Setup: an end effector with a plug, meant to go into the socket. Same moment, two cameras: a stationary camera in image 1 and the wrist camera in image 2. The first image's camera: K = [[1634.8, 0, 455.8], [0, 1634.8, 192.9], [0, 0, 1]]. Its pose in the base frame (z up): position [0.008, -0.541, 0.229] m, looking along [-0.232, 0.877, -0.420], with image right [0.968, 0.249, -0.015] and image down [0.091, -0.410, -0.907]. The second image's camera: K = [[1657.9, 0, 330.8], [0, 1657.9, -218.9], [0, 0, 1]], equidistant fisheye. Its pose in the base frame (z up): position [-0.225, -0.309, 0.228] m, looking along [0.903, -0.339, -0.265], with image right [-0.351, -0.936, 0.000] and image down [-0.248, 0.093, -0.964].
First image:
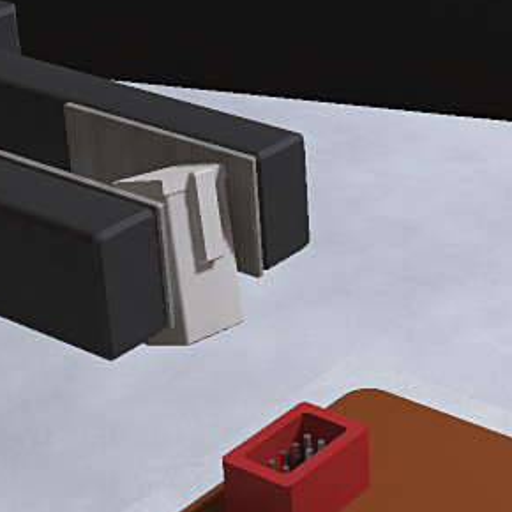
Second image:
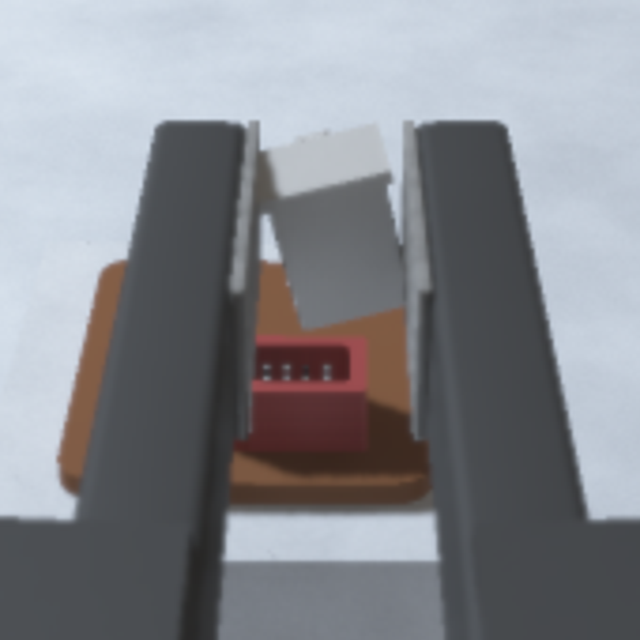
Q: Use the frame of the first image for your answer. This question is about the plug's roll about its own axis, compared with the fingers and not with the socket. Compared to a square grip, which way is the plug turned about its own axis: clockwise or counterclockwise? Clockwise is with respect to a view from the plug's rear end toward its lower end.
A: counterclockwise

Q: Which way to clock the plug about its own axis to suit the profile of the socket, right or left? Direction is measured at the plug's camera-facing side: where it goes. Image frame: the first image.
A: left

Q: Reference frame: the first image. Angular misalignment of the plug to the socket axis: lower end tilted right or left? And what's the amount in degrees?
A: right, 3.2°

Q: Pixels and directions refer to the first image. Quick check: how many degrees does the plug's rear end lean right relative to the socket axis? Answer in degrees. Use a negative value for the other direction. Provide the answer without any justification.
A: -3.2

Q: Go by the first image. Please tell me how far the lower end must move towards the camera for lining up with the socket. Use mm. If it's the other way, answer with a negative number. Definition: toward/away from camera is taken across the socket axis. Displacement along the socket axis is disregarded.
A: 2.4

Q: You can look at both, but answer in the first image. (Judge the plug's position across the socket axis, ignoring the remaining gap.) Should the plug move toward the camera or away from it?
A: toward

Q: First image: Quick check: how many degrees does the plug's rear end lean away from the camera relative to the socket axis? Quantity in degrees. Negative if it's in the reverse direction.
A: 17.5

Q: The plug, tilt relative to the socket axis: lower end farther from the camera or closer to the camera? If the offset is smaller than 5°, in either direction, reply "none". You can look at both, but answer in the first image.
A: closer
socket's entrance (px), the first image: (295,442)
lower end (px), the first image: (195,333)
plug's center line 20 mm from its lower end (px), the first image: (173,185)
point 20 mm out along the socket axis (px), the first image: (287,313)
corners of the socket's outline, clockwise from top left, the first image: (240,456), (305,411), (349,428), (286,475)
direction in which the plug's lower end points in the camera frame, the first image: [0.12, 0.98, 0.14]
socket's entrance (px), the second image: (296,362)
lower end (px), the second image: (352,296)
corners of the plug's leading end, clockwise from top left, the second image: (292,287), (401,260), (414,305), (302,333)
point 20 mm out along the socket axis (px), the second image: (294,228)
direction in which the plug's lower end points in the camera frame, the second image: [0.18, 0.85, 0.49]
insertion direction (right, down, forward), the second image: [0.00, 0.96, 0.26]
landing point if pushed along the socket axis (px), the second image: (351,412)
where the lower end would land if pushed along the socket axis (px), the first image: (205,441)

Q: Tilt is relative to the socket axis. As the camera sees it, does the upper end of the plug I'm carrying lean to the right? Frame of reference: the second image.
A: No

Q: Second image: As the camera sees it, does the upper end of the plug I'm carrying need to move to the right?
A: Yes

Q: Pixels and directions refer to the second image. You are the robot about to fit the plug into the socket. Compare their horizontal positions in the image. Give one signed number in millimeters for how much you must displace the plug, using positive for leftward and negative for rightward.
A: +6.7 mm

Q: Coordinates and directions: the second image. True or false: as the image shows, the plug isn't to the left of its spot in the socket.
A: True
